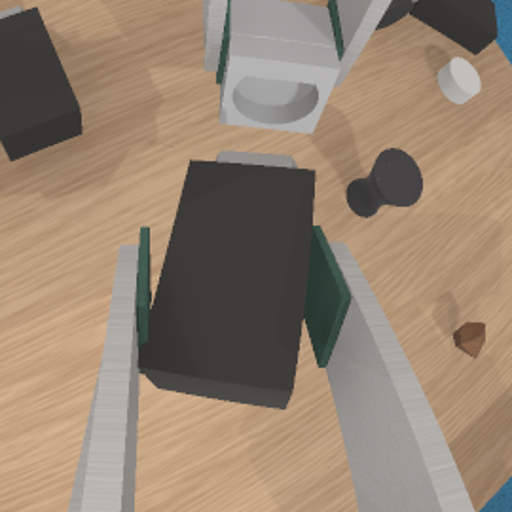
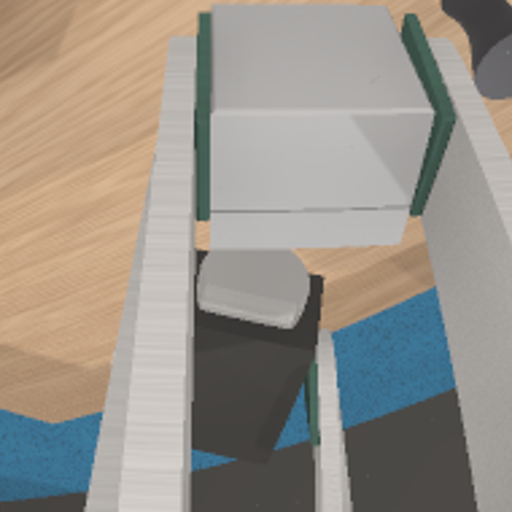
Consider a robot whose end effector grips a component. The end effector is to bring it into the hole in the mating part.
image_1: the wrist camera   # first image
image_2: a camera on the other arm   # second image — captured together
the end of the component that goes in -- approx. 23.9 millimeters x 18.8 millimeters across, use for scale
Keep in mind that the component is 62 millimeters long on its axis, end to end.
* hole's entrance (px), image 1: (275,98)
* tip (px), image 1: (256,167)
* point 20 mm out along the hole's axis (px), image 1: (277,151)
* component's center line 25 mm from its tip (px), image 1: (244,246)
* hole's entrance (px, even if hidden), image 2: (297,182)
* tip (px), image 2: (256,273)
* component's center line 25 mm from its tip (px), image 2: (237,342)
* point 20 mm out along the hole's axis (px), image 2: (288,251)
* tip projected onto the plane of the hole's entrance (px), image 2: (264,184)
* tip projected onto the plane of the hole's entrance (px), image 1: (256,94)

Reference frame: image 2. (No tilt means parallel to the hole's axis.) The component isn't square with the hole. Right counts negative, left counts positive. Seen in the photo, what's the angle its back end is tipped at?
7°

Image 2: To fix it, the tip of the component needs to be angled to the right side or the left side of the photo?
It needs to be angled to the left side.

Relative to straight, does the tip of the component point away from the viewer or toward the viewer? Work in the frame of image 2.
away

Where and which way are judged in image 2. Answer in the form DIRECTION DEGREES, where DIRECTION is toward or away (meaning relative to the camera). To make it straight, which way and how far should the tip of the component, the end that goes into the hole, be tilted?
toward 6

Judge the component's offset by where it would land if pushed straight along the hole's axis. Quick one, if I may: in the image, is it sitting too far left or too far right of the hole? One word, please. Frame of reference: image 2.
left

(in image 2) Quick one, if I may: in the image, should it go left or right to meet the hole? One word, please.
right

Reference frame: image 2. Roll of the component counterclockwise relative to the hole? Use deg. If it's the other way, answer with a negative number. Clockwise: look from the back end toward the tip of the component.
12

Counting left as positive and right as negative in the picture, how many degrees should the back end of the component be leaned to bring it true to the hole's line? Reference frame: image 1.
-6°

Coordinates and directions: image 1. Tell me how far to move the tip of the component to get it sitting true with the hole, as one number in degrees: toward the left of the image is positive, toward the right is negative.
6°
